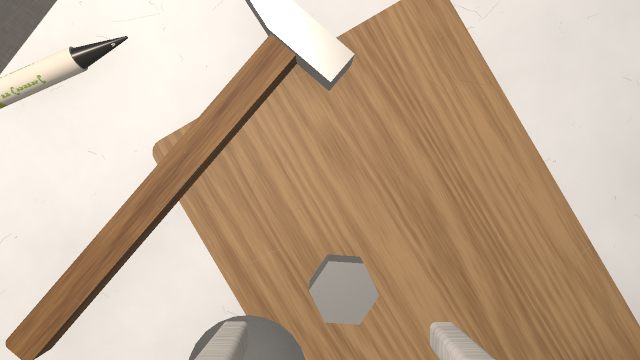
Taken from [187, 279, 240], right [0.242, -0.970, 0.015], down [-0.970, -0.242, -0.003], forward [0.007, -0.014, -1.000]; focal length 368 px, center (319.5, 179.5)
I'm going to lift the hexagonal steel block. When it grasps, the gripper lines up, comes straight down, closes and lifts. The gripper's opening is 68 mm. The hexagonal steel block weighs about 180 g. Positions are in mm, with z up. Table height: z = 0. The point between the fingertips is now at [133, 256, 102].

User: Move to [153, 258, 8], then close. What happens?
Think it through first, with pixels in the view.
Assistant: Open fingertips: [280, 241] and [387, 241]
Their height above the table: 8 mm
Way in: clear.
Between the pads: nothing. They close 4 mm to the side of it.
Answer: The fingers miss it, and close on air.
